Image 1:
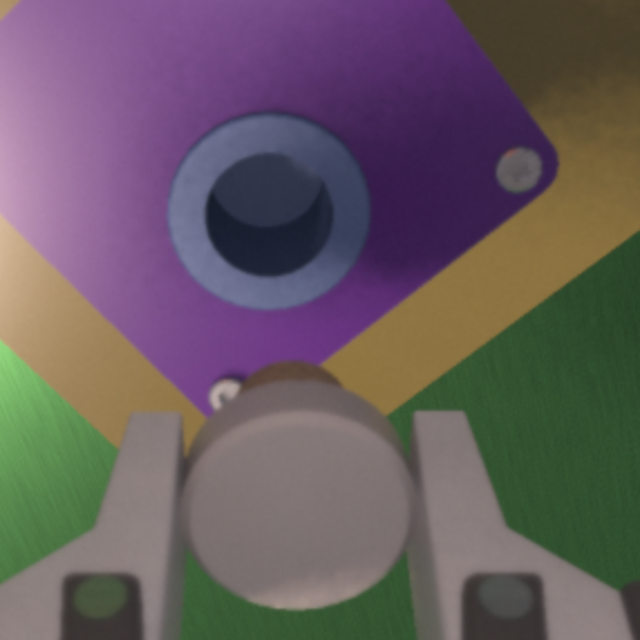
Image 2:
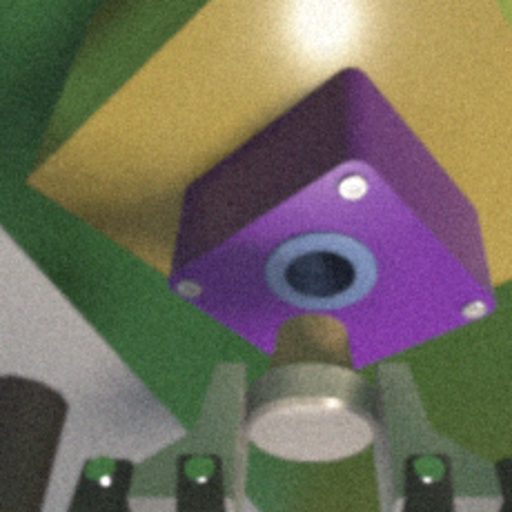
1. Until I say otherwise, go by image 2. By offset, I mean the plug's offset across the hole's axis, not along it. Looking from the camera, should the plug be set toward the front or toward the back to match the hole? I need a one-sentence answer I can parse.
It should be set toward the back.
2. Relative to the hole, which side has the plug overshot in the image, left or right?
Left
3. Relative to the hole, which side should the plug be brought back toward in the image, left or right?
Right
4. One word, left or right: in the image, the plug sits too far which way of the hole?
left
